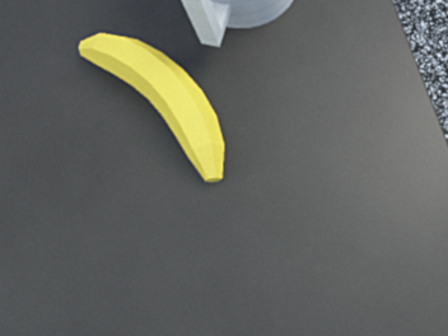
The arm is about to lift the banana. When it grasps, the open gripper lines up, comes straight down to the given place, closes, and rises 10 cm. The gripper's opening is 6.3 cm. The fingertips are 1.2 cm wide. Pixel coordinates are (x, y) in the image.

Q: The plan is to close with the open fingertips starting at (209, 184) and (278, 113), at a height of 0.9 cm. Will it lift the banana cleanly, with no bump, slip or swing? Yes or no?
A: No
